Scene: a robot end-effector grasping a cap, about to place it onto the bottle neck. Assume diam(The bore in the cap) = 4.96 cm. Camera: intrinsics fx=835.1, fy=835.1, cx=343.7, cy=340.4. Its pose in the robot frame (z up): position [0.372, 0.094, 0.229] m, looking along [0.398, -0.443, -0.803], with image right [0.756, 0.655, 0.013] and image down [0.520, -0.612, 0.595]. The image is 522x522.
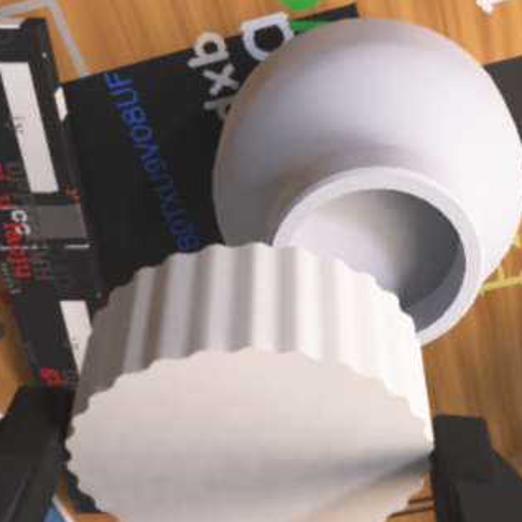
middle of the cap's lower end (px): (256, 365)
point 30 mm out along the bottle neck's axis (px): (382, 354)
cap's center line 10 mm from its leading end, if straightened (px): (251, 405)
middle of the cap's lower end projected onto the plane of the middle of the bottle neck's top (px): (272, 228)
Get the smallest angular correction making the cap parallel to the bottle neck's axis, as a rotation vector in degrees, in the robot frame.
[-8, -9, 0]
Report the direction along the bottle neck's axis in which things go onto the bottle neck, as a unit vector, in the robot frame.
[0.00, 0.00, -1.00]
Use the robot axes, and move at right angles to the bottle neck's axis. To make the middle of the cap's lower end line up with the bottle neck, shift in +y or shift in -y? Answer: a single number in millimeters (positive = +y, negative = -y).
6.3
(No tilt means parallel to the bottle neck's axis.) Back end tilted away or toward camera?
away
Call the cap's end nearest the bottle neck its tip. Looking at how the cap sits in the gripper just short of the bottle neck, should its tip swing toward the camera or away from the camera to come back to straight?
Its tip should swing 11.6° away from the camera.
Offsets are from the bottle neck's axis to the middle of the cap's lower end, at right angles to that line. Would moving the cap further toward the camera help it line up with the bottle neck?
No
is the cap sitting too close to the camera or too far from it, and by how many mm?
too close to the camera, 10.3 mm
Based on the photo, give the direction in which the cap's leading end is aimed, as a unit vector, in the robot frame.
[-0.16, 0.13, -0.98]
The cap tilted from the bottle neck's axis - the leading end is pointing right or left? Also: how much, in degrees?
2.2° left
